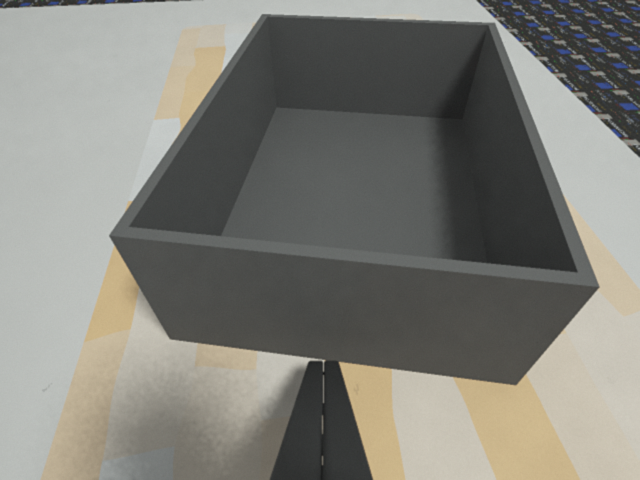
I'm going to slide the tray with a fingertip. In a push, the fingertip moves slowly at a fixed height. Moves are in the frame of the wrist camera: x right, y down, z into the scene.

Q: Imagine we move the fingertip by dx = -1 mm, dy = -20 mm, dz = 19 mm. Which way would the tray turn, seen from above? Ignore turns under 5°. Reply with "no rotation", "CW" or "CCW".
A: no rotation

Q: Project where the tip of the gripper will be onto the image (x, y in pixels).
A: (320, 295)
